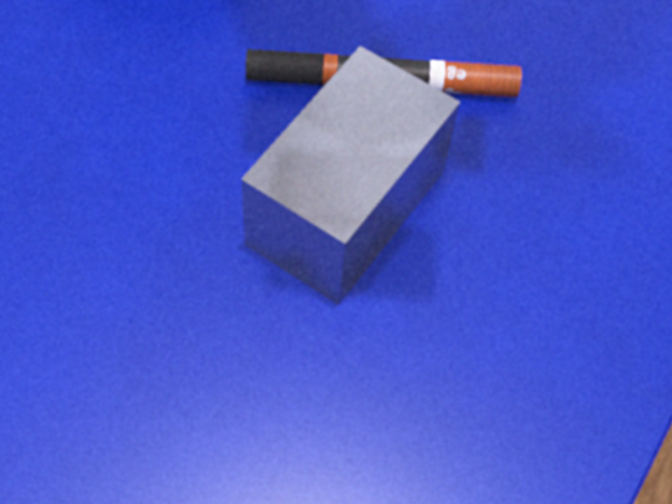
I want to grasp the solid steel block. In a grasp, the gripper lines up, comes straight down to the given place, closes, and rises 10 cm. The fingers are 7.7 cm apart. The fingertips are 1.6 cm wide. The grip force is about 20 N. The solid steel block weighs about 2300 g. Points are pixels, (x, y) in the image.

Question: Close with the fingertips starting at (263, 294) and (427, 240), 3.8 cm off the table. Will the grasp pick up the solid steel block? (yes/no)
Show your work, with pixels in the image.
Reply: Way in: clear.
The fingers overlap it by 2.0 cm from their tips.
They meet a corner or a slope.
That's too steep for friction to hold.
Answer: no
